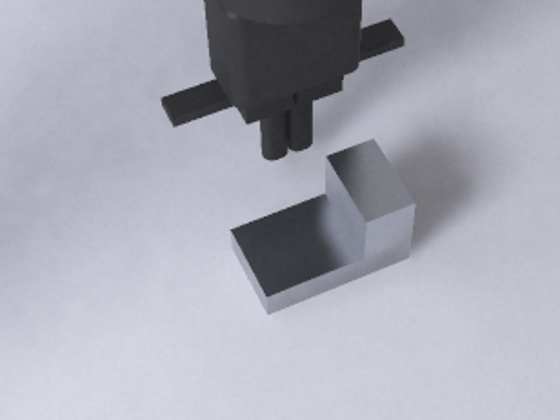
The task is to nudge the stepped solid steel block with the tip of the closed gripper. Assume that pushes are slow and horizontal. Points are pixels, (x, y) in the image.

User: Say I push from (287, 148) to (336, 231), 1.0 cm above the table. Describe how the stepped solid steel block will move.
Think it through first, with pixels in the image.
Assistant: In the image, it goes mostly down.
The center of mass is at (338, 226). Projected to the push's height, it's at (338, 234).
The push's line passes through the center of mass.
Pushing down, through the center of mass, slides it with almost no turn.
Answer: It slides along with almost no turn.
